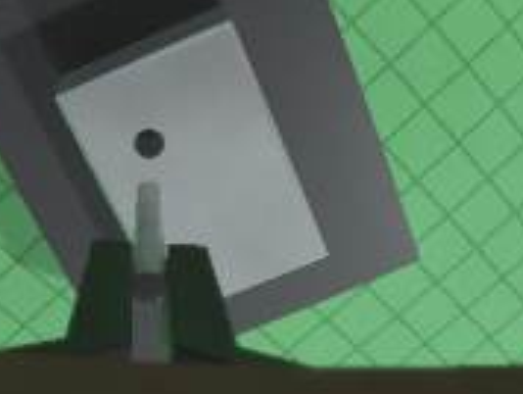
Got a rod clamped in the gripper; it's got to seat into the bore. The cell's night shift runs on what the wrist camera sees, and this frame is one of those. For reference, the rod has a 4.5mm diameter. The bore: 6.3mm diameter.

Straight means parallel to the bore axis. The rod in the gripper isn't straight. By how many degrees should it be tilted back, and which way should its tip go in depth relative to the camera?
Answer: 6°, tip toward the camera
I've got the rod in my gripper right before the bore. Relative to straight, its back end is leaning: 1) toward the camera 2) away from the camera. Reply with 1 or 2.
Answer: 1
